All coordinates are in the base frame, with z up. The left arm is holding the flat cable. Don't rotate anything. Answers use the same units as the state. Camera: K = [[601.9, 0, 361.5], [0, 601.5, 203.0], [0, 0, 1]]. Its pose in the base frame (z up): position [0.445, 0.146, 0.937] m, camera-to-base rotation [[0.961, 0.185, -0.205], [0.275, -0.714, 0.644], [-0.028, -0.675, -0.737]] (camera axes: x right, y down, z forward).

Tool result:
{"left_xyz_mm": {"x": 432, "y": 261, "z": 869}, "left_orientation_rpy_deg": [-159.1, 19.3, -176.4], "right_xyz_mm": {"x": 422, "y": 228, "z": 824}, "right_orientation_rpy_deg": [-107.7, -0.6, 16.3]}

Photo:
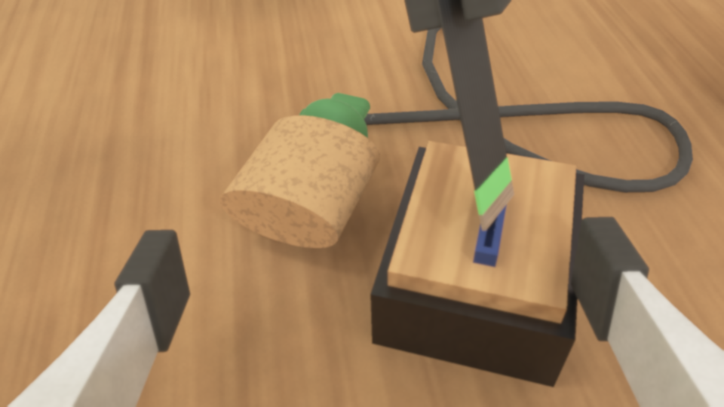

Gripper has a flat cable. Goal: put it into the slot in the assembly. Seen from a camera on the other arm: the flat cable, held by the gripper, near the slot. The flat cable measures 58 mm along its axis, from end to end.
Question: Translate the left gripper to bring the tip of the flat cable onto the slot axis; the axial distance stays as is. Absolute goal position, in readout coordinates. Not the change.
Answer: {"x": 431, "y": 264, "z": 869}
